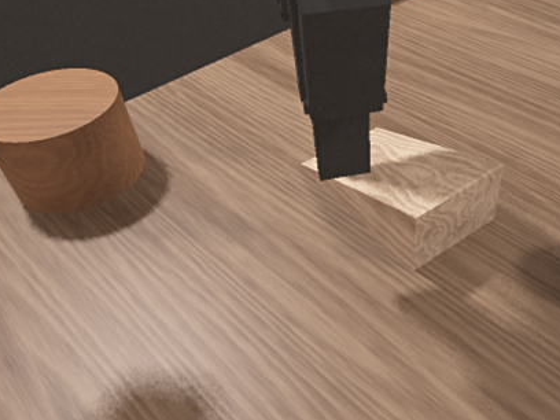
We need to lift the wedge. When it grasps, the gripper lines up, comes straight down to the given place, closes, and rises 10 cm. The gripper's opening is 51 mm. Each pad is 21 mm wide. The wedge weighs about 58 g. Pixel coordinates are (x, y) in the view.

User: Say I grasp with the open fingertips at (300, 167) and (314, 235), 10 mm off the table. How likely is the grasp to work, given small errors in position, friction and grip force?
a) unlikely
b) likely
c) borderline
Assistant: a
